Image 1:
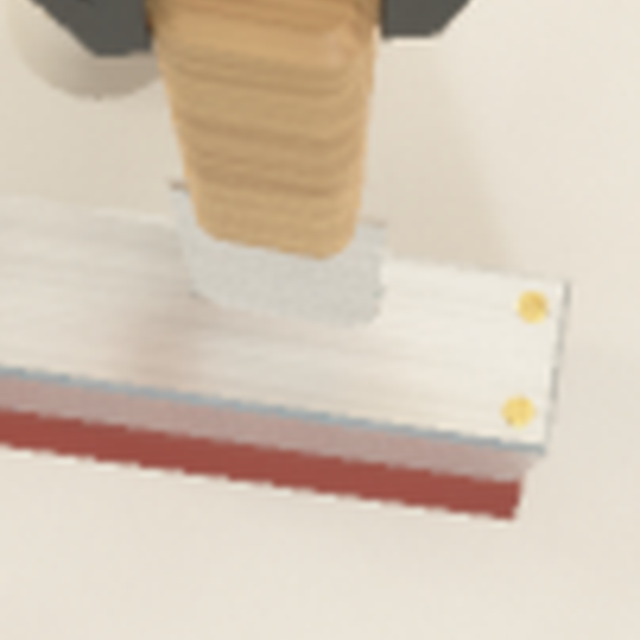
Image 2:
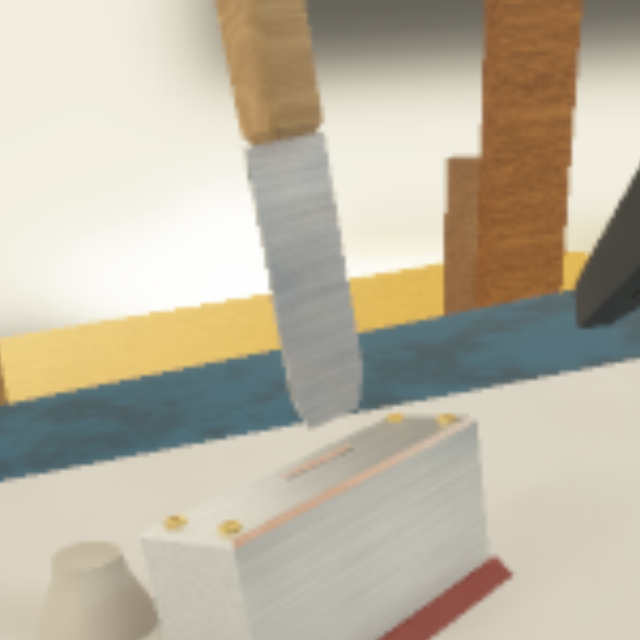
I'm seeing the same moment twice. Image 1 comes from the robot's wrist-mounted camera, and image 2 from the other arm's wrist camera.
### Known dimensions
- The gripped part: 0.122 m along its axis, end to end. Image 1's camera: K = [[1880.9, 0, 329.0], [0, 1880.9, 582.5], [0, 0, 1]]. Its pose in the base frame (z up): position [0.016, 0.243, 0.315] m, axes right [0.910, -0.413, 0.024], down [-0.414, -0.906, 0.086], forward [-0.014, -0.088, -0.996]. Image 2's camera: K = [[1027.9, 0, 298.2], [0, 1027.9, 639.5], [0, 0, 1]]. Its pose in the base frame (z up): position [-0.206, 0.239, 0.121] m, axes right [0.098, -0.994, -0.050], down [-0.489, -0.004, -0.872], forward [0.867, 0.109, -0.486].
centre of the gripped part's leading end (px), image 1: (285, 316)
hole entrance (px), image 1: (288, 291)
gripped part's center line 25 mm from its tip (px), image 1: (282, 274)
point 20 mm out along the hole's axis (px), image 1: (291, 260)
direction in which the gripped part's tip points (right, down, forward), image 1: [-0.01, 0.07, 1.00]
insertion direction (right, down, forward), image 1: [-0.04, 0.05, 1.00]
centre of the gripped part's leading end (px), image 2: (334, 418)
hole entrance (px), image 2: (321, 460)
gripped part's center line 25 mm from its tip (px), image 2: (314, 306)
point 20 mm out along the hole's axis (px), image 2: (308, 374)
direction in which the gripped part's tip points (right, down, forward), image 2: [0.19, 0.89, 0.42]
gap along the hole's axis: 10 mm
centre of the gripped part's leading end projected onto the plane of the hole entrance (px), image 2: (340, 461)
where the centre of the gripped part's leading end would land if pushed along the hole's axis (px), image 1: (283, 329)
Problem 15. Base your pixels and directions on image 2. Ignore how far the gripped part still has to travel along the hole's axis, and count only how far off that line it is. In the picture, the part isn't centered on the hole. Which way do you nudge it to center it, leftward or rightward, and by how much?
Leftward, 4 mm
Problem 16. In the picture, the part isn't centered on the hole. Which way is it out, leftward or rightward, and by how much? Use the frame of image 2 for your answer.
Rightward, 4 mm
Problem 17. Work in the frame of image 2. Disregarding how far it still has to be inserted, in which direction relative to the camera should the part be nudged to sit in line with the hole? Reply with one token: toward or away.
away
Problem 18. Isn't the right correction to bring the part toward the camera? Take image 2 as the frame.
No
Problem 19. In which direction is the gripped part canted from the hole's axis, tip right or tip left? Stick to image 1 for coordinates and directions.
right
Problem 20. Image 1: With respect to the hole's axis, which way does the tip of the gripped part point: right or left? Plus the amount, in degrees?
2 degrees right
